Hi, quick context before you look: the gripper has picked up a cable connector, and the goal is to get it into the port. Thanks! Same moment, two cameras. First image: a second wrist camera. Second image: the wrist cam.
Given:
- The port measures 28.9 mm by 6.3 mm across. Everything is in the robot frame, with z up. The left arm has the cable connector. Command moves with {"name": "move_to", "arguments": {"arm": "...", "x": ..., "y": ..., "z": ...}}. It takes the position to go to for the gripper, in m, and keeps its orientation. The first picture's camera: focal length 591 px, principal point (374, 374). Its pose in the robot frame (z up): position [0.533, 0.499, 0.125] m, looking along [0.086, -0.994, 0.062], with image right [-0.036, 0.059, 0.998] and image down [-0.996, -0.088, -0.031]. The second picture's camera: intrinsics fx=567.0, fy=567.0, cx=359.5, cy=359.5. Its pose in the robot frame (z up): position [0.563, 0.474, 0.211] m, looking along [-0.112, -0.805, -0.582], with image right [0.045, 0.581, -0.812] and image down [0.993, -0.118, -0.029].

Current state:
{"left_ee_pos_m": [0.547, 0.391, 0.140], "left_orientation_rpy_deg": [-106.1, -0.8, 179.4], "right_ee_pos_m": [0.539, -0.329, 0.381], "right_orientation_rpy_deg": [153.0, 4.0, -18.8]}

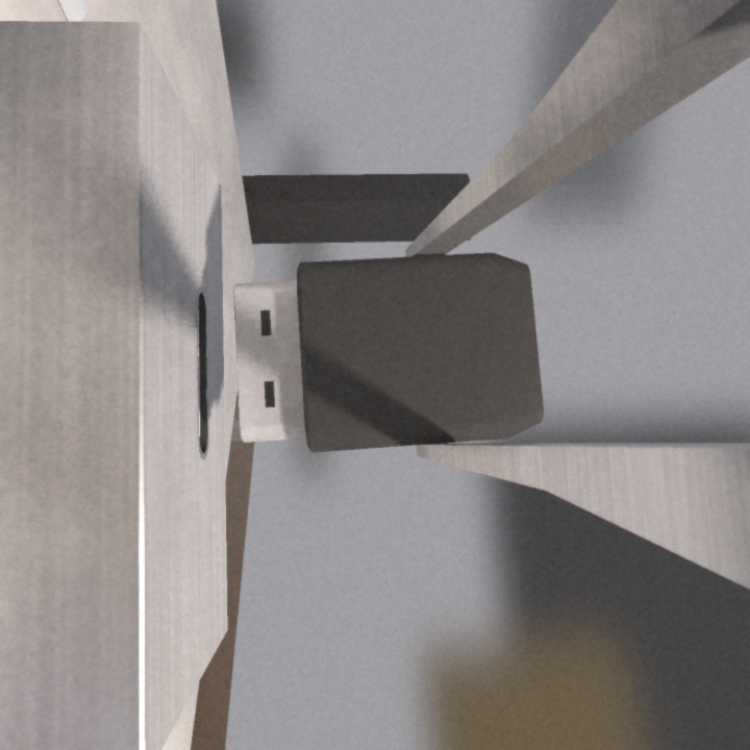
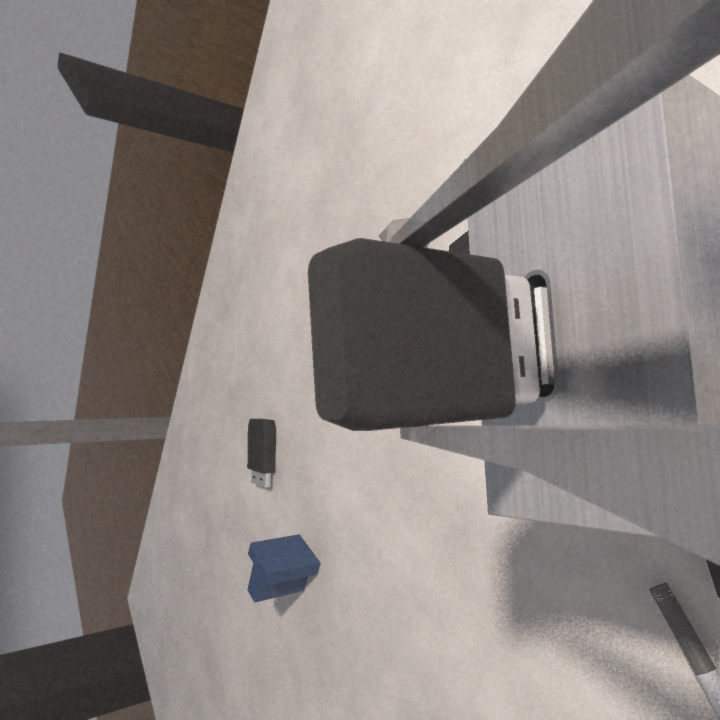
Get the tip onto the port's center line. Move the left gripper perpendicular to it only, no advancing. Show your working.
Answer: Now at [0.547, 0.391, 0.140]
Move by [-0.002, -0.001, 0.000]
x: 0.547 - 0.002 = 0.545
y: 0.391 - 0.001 = 0.390
z: 0.140 + 0.000 = 0.140
Answer: {"name": "move_to", "arguments": {"arm": "left", "x": 0.545, "y": 0.390, "z": 0.140}}
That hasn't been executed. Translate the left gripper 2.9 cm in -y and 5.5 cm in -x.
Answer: {"name": "move_to", "arguments": {"arm": "left", "x": 0.492, "y": 0.362, "z": 0.140}}
